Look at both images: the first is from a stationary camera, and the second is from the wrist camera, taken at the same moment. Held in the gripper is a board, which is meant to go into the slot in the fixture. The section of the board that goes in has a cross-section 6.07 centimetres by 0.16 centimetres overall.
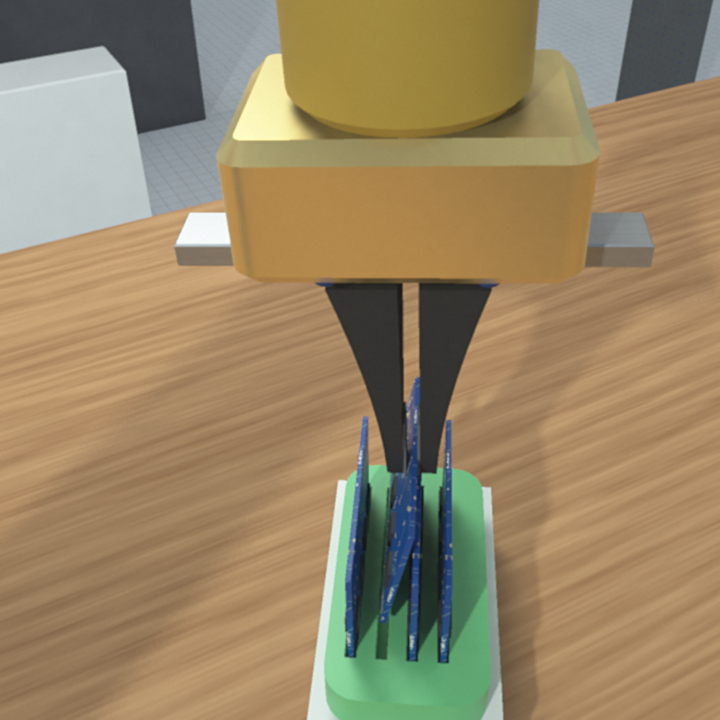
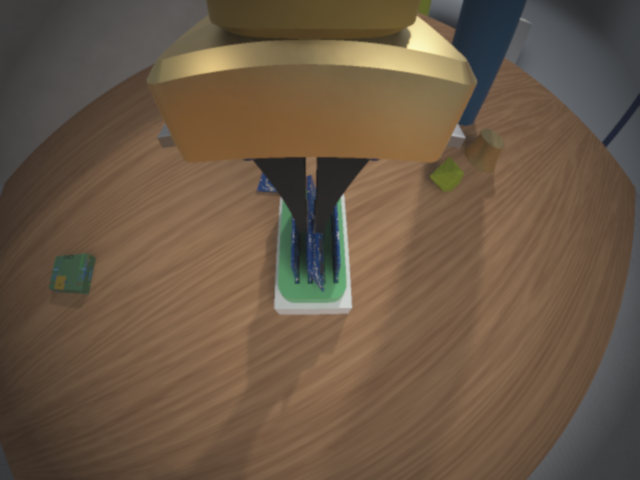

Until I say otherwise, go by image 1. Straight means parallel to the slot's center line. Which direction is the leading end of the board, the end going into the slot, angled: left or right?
left
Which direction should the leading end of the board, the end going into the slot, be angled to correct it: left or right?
right
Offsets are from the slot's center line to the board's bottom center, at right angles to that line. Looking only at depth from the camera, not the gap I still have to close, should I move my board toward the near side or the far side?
Toward the near side.
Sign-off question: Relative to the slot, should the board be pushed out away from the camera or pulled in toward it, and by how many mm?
In toward the camera, 8 mm
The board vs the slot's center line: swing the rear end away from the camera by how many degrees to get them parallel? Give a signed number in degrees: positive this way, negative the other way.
1
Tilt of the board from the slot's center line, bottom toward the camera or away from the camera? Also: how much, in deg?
away, 1 degree
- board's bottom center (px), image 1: (388, 535)
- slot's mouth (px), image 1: (387, 565)
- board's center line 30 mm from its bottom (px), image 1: (409, 467)
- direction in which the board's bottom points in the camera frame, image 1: [-0.17, 0.75, 0.64]
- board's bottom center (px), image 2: (322, 247)
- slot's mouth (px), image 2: (322, 239)
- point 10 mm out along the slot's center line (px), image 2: (322, 232)
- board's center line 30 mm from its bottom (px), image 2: (312, 224)
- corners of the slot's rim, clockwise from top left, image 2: (319, 202), (323, 202), (325, 283), (320, 283)
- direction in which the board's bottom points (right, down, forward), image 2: [0.19, 0.44, 0.88]
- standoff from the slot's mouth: 5 mm
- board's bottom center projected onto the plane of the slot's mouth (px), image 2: (322, 249)
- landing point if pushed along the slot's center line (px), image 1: (388, 545)
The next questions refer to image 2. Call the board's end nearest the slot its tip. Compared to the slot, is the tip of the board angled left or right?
Right.
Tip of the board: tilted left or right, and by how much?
Right by 11°
